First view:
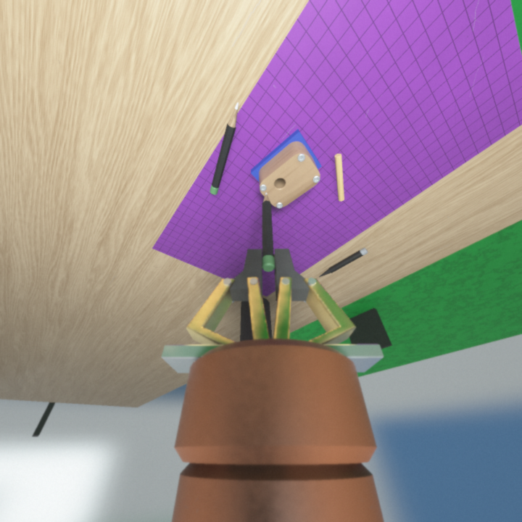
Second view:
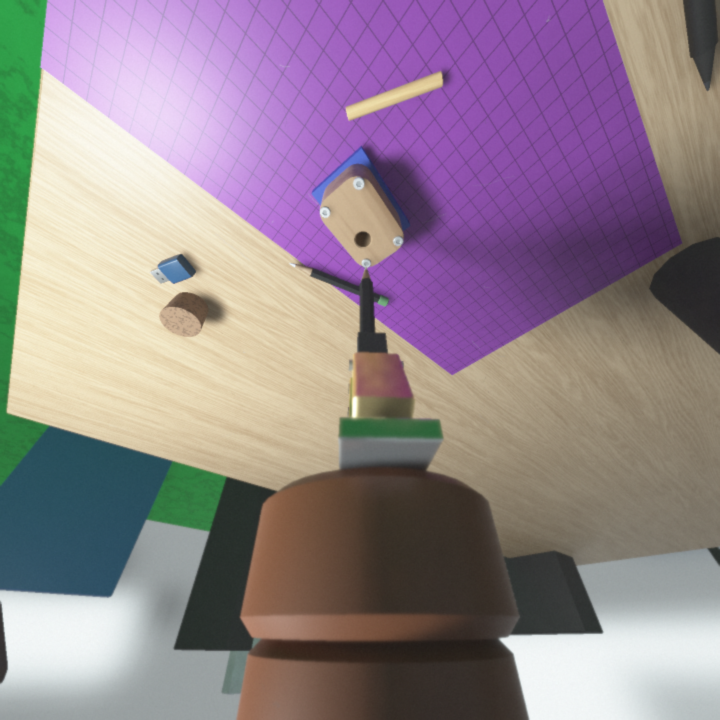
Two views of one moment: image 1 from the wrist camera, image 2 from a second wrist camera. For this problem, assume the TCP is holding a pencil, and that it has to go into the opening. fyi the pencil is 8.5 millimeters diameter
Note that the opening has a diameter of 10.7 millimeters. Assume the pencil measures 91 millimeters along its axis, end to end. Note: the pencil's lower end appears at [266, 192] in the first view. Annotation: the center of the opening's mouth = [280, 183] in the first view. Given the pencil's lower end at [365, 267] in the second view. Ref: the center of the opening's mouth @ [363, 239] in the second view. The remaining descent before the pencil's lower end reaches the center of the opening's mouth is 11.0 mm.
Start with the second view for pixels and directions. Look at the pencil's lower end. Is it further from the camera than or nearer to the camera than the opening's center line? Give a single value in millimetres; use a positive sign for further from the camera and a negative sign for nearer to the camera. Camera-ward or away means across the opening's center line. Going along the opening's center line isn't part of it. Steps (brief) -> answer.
The second view: leading end at [365, 267], opening at [363, 239]
The first view: leading end at [266, 192], opening at [280, 183]
Let g be the gap along the axis, d the offset away from the second view's camera, and s the offset to the right in the second view
s ≈ 1.5 mm
In the second view it looks 17.1 mm out along the axis: 0.42 g + 0.91 d - 0.01 s = 17.1
In the first view it looks 4.9 mm out along the axis: 0.5 g - 0.13 d + 0.86 s = 4.9
Solving: g = 10.8 mm, d = 13.8 mm
So: 13.8
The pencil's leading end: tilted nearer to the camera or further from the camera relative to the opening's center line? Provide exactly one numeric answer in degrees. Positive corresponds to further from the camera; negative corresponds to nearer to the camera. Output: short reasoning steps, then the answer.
If it were straight, the pencil would be seen about 29° from end-on
It's seen about 32° from end-on
Its back end leans 32 - 29 = 3° further from the camera, so its leading end points nearer to the camera
So: -3
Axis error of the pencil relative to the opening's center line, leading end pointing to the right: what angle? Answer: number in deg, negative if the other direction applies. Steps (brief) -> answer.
Leading end at [365, 267]
50 mm back along its center line: [367, 315]
If it were straight, that would be at [367, 313]
The difference has a component of 0.0 px to the right
At about 1.78 px/mm, that's 0.0 / 1.78 = 0.0 mm
Its back end leans asin(0.0 / 50) = 0° that way
So: 0
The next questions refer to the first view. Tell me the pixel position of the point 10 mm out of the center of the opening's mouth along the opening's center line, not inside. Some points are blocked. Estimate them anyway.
[281, 189]
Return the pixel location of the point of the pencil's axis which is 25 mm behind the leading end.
[266, 208]
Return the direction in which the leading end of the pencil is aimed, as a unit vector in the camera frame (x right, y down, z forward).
[0.00, -0.75, 0.66]
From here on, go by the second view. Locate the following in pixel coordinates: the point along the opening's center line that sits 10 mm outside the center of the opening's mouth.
[363, 246]
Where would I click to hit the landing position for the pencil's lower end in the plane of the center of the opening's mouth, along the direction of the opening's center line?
[365, 259]
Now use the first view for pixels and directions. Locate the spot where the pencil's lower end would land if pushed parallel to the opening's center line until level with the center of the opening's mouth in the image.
[265, 186]
